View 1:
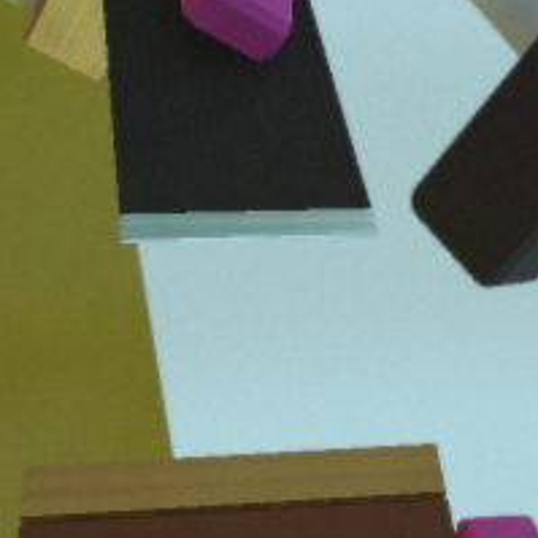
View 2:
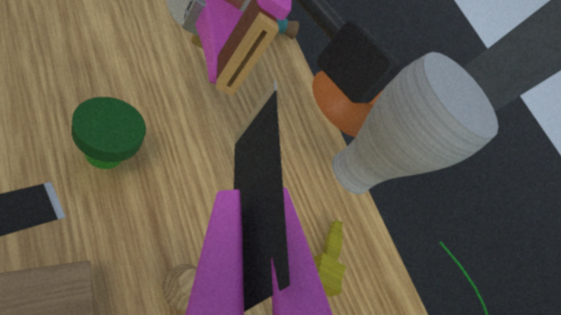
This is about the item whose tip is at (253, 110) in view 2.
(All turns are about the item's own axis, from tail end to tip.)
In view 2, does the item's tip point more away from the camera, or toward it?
away
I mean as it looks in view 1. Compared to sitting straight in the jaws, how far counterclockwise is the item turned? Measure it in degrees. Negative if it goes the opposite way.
30
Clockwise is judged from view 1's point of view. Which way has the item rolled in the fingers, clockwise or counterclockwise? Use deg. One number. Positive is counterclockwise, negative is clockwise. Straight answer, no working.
30
